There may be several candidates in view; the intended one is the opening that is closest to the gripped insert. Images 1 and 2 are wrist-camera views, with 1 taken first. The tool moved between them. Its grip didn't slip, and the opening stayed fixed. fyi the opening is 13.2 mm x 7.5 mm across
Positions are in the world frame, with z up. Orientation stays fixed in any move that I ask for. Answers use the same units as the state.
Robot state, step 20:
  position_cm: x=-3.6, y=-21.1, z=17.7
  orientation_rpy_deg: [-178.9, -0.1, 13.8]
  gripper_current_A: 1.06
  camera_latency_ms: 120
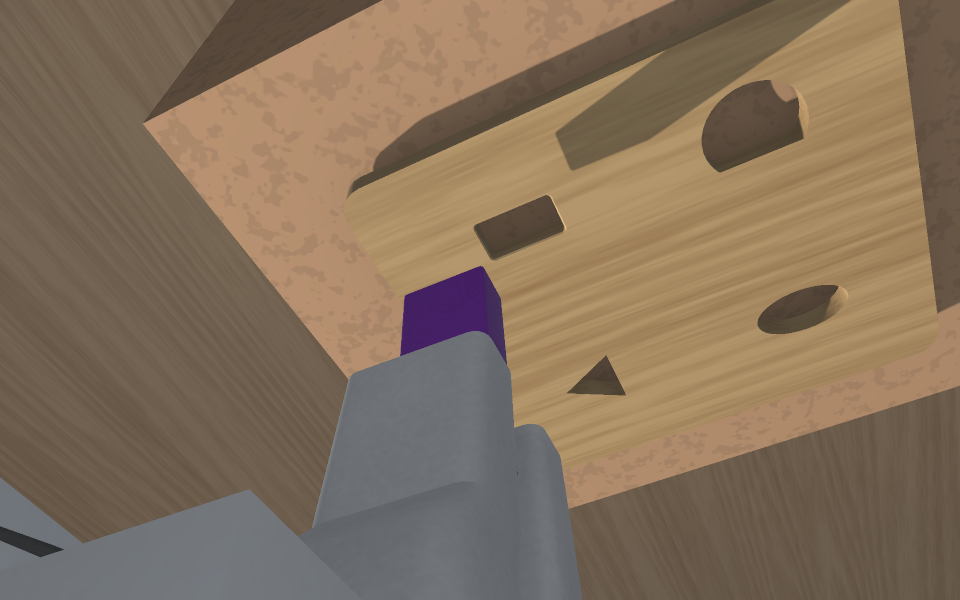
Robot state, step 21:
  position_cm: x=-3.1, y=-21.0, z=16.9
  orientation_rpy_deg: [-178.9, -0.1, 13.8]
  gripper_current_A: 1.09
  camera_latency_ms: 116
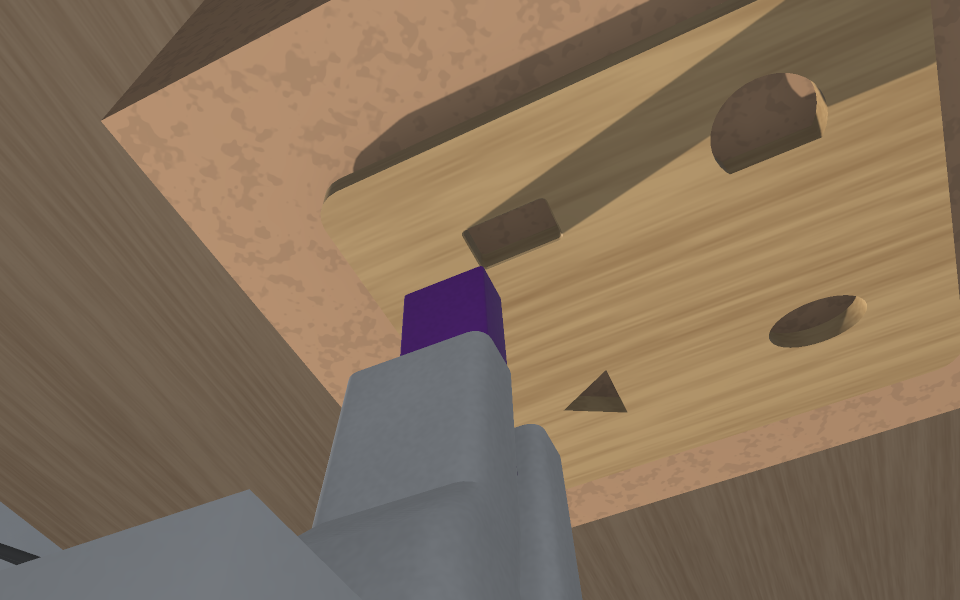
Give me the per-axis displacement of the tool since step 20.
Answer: x=0.5, y=0.1, z=-0.8
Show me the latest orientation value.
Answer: [-178.9, -0.1, 13.8]
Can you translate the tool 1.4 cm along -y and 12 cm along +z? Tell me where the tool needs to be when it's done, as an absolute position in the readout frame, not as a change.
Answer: x=-3.1, y=-22.4, z=28.9
